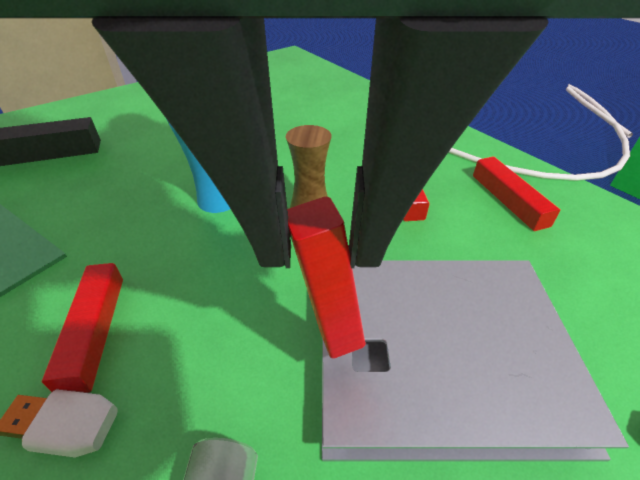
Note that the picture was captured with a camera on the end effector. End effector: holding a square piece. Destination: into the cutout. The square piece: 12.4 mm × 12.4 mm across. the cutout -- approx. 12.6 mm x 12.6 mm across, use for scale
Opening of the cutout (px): [370, 354]
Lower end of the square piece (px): [342, 337]
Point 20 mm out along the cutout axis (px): [375, 320]
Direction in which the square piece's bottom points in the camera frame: [0.17, 0.71, 0.68]
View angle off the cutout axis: 31 deg
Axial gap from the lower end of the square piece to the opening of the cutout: 11.0 mm
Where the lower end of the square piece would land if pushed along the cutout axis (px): [341, 355]
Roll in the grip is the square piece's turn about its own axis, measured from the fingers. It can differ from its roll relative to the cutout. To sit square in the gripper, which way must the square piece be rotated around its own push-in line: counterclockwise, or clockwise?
It must be rotated clockwise, by 18 degrees.
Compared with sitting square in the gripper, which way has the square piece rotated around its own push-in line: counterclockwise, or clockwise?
It has rotated counterclockwise, by 18 degrees.
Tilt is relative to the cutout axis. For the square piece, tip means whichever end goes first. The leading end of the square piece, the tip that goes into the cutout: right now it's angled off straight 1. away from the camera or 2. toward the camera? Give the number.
1
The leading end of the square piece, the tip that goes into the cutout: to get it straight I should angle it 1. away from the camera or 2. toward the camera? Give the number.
2
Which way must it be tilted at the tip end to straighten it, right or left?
left
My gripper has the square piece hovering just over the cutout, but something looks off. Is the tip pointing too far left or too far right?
Too far right.
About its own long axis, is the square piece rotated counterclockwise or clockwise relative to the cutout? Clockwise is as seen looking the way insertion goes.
Counterclockwise
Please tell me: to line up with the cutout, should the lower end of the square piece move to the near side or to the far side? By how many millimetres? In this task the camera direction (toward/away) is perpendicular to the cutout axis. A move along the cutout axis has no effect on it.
Far side, 2.1 mm
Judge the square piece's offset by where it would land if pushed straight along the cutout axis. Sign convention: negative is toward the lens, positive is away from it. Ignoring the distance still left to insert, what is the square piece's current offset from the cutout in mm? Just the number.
-2.1
